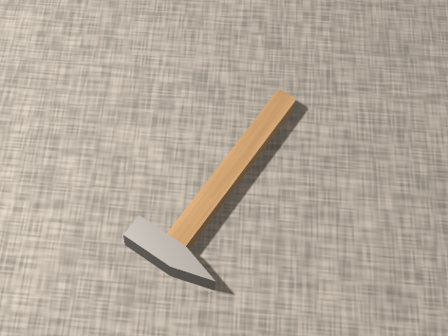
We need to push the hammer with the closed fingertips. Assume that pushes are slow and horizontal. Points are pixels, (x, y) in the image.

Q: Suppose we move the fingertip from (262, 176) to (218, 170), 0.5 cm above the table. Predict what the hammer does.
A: It slides, and turns counterclockwise by about 20° (seen from above).
